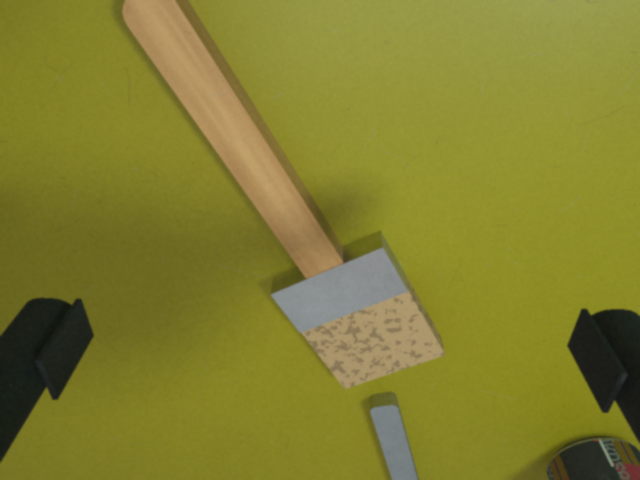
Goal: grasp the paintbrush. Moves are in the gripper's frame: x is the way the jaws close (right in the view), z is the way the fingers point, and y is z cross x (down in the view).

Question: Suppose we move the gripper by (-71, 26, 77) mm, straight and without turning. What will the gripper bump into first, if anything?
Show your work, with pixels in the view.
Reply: Path of the gripper's tip: (328, 322) to (146, 230)
Height above the table: 97 mm to 20 mm
Nothing is in the way.
Answer: Nothing
